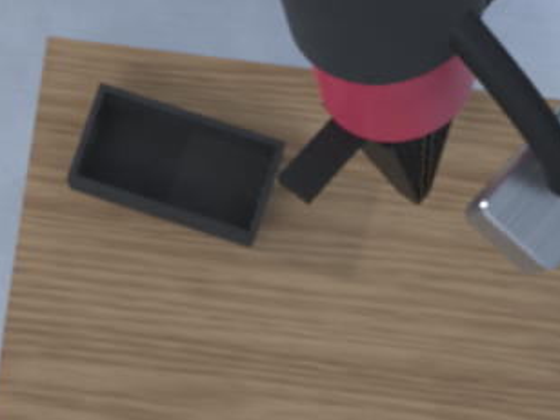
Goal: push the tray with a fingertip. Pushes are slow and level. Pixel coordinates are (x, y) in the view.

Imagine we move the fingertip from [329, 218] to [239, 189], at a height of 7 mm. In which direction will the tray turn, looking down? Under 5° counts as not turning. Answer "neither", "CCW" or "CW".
neither
